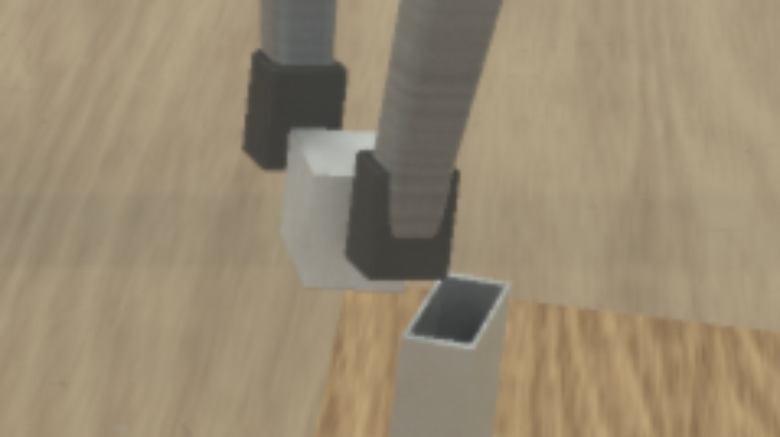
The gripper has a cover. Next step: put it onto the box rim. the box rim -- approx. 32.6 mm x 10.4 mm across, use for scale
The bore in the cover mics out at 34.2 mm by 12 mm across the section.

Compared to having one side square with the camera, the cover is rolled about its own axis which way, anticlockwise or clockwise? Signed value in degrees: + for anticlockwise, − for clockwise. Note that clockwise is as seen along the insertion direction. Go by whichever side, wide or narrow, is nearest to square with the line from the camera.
7

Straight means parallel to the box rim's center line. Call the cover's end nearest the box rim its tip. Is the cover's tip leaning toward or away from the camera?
It's leaning toward the camera.

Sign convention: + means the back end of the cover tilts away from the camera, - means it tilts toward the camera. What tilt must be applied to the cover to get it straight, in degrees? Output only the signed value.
-6

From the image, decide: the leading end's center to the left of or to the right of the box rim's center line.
Left

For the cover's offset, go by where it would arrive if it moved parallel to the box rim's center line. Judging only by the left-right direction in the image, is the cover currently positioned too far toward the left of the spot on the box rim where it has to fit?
Yes

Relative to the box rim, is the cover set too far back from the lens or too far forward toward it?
Too far back from the lens, 3.9 mm.

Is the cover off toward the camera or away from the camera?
away from the camera

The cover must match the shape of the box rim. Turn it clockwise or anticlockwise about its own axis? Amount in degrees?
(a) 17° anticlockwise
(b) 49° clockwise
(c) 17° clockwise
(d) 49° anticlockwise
c

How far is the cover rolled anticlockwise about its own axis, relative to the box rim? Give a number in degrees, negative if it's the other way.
17

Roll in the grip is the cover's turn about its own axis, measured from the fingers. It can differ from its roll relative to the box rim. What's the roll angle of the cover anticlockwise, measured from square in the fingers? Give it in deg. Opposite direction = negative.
-13

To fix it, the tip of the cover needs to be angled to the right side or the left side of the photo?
It needs to be angled to the left side.

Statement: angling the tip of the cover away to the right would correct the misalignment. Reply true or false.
false
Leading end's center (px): (340, 263)
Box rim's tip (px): (457, 309)
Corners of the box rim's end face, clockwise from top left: (442, 271), (511, 282), (473, 349), (401, 337)
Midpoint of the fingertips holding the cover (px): (340, 212)
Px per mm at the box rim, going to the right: 6.9
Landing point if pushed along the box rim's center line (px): (337, 286)
